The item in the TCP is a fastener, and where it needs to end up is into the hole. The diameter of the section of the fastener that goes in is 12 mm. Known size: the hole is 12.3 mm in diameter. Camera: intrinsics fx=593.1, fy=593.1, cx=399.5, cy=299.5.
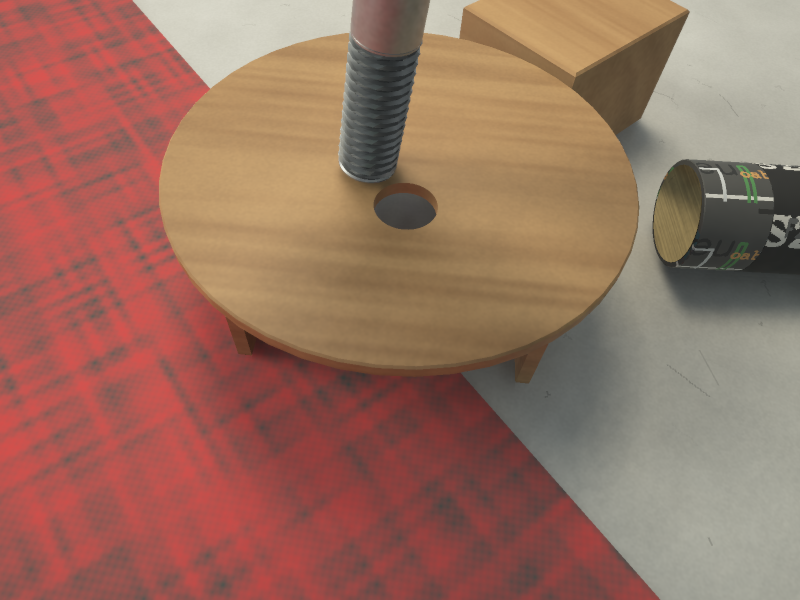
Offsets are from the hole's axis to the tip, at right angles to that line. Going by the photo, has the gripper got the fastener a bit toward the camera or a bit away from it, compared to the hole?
A bit away from the camera, 10.3 mm.
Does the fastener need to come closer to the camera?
Yes.
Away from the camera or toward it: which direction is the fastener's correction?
Toward the camera.
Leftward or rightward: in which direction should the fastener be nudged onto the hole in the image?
Rightward
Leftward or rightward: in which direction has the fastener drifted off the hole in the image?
Leftward
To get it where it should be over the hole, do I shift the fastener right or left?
right
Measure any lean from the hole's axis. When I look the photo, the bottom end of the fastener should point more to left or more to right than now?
right
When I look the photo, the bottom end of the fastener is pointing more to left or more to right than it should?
left
